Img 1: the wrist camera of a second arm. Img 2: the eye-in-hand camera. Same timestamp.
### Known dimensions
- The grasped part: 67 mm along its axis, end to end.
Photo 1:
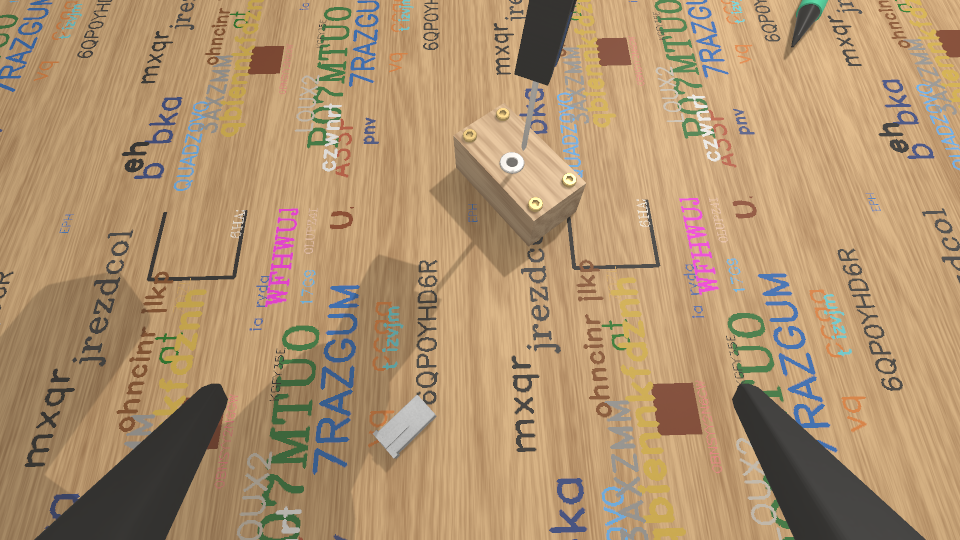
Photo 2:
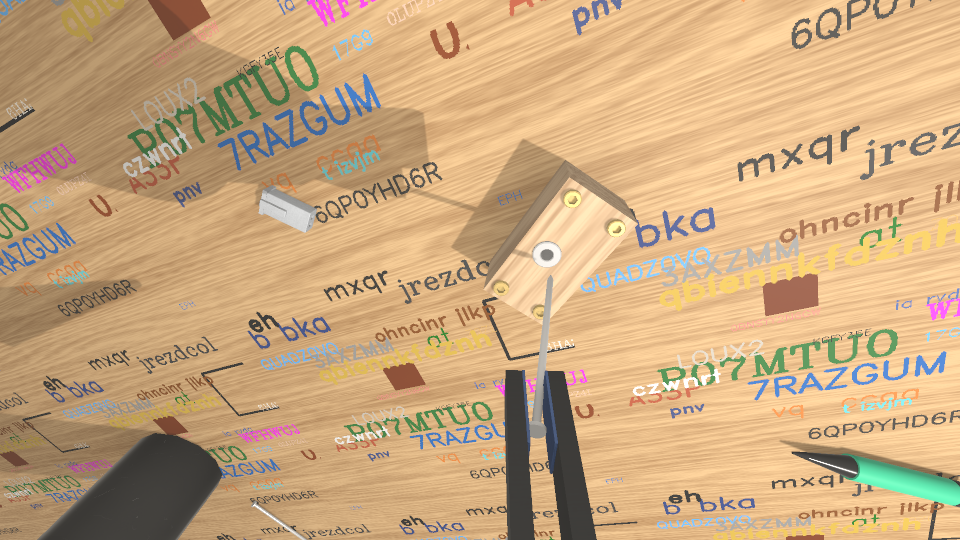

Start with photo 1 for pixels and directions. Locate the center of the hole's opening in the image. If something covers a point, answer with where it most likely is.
(512, 161)
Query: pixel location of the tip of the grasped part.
(523, 150)
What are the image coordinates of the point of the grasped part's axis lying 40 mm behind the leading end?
(534, 90)
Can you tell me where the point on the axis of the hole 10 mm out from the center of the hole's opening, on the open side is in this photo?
(513, 148)
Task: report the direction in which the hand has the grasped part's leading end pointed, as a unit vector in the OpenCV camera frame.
[-0.02, 0.30, 0.95]
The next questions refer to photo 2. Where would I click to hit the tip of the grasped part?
(550, 275)
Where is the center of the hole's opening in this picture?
(546, 255)
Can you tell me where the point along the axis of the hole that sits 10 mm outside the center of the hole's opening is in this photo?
(547, 267)
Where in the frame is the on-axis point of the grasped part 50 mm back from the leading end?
(541, 374)
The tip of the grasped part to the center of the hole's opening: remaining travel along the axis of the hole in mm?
8.1 mm
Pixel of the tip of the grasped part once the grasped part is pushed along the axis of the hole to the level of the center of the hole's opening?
(550, 264)
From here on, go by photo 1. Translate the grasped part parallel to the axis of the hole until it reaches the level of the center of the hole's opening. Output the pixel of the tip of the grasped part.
(521, 161)
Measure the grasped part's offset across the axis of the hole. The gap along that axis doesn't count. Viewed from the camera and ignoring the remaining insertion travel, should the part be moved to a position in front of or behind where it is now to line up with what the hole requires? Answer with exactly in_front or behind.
in_front
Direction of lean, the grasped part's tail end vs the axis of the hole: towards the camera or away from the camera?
Towards
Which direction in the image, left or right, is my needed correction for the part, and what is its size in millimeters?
Left, 4.3 mm
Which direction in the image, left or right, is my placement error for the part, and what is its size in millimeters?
Right, 4.3 mm
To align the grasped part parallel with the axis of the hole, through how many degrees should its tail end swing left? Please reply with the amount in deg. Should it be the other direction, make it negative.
2
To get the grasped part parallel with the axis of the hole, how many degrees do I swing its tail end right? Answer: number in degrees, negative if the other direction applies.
-2
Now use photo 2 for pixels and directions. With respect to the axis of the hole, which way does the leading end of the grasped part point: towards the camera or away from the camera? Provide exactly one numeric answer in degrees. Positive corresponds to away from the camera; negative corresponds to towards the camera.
-2
